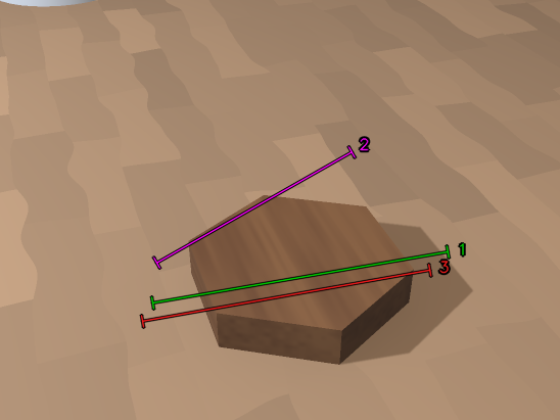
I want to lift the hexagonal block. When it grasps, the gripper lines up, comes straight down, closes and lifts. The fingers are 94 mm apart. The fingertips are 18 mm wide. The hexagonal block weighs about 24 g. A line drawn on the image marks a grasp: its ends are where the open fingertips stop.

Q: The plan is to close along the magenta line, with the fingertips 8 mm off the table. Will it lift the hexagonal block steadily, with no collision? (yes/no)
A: no
